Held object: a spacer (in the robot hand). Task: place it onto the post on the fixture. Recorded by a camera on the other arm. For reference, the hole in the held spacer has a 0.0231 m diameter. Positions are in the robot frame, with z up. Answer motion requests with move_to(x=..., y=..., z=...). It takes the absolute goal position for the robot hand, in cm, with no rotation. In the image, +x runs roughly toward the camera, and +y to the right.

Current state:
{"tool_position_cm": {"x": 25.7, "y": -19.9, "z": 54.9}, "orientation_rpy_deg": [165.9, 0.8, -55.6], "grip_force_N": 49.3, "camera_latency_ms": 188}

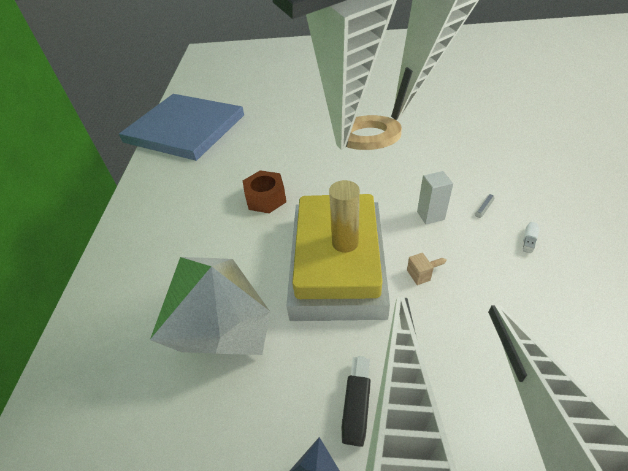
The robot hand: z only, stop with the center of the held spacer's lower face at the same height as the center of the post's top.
move_to(x=25.7, y=-19.9, z=51.2)
